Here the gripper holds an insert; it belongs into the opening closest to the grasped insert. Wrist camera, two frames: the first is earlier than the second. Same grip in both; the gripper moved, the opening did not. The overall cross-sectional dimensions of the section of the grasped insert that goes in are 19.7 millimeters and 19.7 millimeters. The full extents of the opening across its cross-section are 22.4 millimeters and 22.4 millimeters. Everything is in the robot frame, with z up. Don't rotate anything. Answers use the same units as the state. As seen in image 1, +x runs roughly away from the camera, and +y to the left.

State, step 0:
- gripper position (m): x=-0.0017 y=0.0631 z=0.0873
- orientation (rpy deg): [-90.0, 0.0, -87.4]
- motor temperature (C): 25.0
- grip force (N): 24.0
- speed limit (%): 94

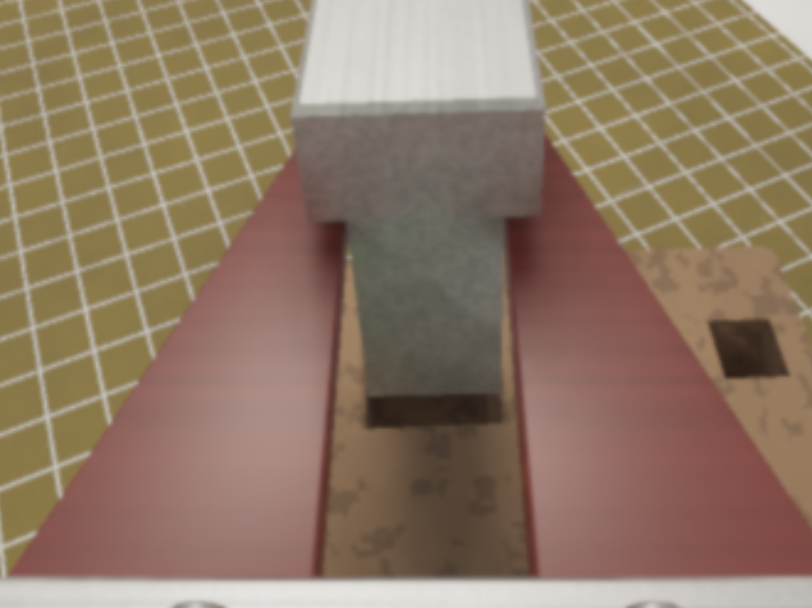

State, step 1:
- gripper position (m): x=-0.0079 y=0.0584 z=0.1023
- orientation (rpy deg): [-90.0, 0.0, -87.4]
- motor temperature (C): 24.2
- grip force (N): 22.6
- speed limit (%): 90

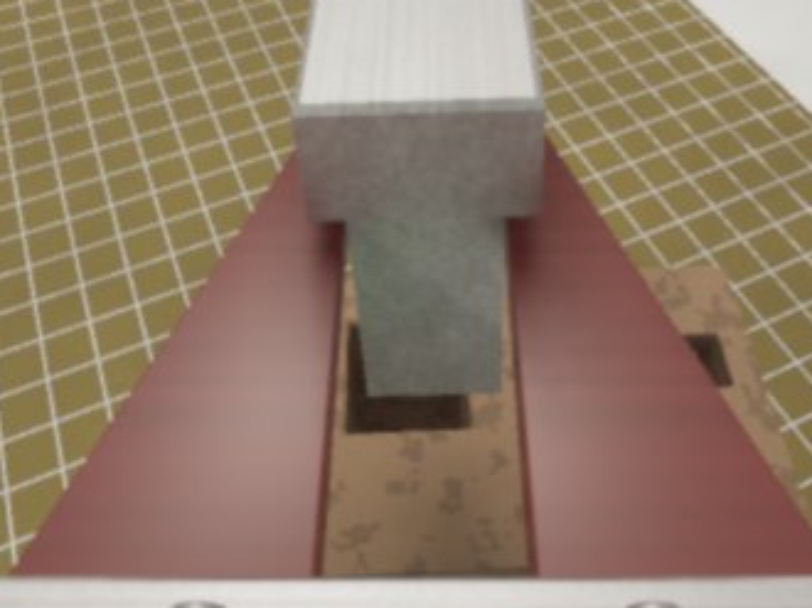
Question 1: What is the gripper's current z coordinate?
0.1023 m

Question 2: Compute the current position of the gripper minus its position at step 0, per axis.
x=-0.0062 y=-0.0047 z=0.0150
